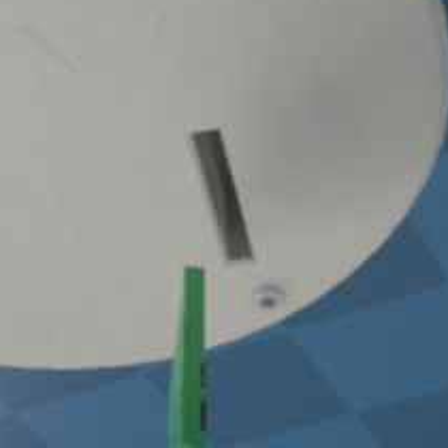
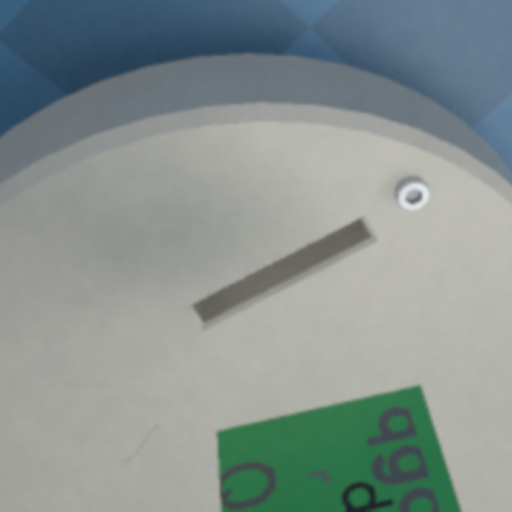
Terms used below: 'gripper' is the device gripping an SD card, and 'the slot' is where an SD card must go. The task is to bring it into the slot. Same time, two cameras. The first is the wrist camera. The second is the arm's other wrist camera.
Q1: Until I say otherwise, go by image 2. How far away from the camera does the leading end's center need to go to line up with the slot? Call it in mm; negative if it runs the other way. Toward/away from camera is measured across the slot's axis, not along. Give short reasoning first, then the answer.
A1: Image 2: leading end at (320, 412), slot at (282, 273)
Image 1: leading end at (185, 334), slot at (224, 202)
Let g be the gap along the axis, d the offset away from image 2's camera, and s the offset to the right in image 2
s ≈ 0.9 mm
In image 2 it looks 15.9 mm out along the axis: 0.62 g + 0.78 d = 15.9
In image 1 it looks 14.3 mm out along the axis: 0.76 g - 0.1 d + 0.64 s = 14.3
Solving: g = 18.8 mm, d = 5.5 mm
Answer: -5.5
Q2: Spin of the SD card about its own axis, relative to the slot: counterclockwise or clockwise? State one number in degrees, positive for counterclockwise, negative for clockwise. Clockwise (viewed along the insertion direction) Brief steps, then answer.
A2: Across its leading end, its midline runs from (218, 435) to (421, 389)
Matched to the slot, that would run from (228, 455) to (413, 369)
So it's rolled about 16° clockwise
Answer: -16
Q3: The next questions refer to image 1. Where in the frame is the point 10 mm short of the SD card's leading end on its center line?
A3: (184, 420)
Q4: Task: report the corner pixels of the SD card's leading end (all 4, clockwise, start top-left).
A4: (184, 264), (204, 266), (186, 396), (169, 395)
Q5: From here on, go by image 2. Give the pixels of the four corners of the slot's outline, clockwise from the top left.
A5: (191, 308), (361, 220), (372, 239), (204, 326)
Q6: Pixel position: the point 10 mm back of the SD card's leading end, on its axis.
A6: (334, 490)
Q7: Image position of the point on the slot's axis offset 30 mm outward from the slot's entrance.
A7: (322, 462)
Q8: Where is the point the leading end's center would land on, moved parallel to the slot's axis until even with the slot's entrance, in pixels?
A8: (295, 304)
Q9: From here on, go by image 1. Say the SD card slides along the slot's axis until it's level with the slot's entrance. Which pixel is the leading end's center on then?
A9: (182, 204)
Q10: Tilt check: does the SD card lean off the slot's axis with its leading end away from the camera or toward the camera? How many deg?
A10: Away, 2°
